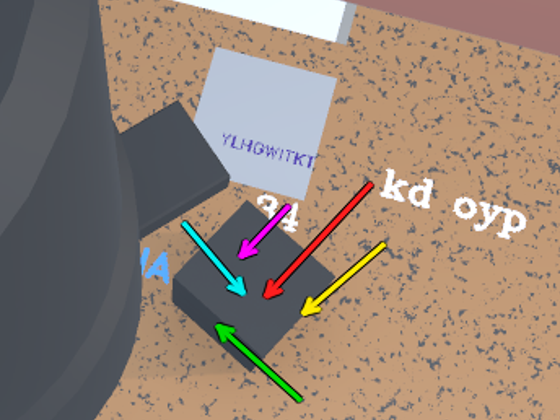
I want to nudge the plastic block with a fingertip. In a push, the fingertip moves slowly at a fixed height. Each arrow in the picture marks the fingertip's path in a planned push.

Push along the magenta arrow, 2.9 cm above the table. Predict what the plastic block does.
It slides, and turns counterclockwise by about 20° (seen from above).
